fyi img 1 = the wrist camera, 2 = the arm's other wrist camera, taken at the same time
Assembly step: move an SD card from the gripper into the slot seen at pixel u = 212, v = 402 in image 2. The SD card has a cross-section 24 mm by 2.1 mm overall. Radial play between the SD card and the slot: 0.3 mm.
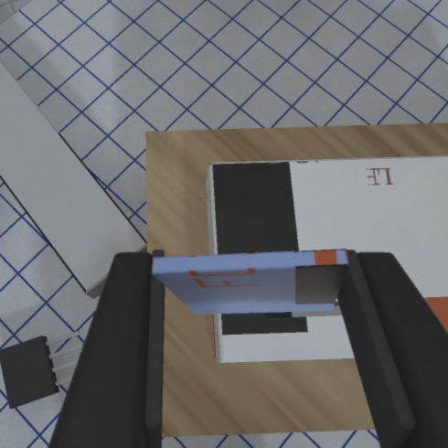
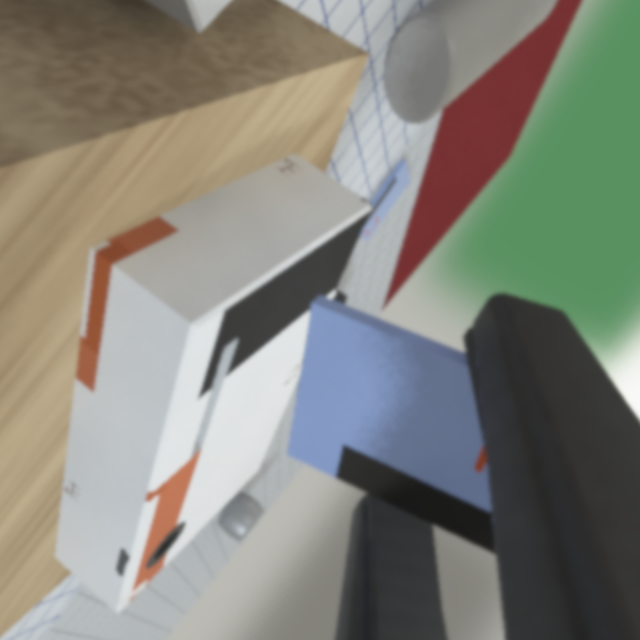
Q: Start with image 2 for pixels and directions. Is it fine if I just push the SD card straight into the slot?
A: No. Tilt the SD card's rear end 12° toward the bottom of the picture and 6° to the far side, pivoting on its leading end. Shift the SD card 9.2 mm toward the bottom of the picture and 11.3 mm to the far side. Then push it straight in.
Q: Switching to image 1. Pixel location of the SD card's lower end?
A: (261, 306)
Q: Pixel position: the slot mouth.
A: (326, 308)
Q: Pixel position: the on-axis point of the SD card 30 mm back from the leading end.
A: (247, 265)
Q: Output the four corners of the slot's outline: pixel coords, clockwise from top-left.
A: (263, 303), (387, 299), (390, 313), (264, 318)
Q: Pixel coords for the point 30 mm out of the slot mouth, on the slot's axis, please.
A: (384, 291)
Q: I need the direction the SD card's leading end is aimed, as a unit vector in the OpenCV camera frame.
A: [0.20, 0.41, 0.89]
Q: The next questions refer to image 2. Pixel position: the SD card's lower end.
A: (301, 380)
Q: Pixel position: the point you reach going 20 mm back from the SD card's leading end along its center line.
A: (456, 448)
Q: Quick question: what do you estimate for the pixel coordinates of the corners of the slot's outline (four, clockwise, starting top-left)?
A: (224, 347), (238, 337), (201, 448), (189, 459)
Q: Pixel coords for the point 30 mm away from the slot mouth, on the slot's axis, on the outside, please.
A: (389, 541)
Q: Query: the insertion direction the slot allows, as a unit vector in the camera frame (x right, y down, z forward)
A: [-0.80, -0.56, 0.22]
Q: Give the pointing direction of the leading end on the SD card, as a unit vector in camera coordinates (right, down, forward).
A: [-0.90, -0.36, 0.27]
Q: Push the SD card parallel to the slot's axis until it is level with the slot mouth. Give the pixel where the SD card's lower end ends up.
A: (235, 330)
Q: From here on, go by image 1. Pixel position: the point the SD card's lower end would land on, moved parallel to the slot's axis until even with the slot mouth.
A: (253, 311)
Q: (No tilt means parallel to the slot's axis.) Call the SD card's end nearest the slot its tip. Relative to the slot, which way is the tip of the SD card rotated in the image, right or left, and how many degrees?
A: Right, 12 degrees
